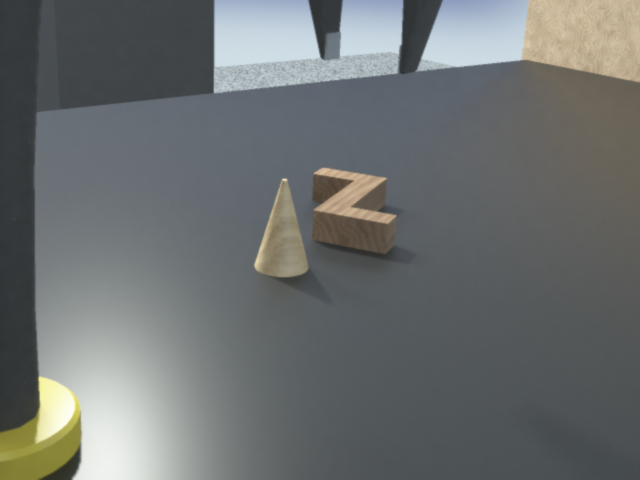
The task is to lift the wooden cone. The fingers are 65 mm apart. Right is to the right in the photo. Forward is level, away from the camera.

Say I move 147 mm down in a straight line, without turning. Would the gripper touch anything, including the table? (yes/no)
no
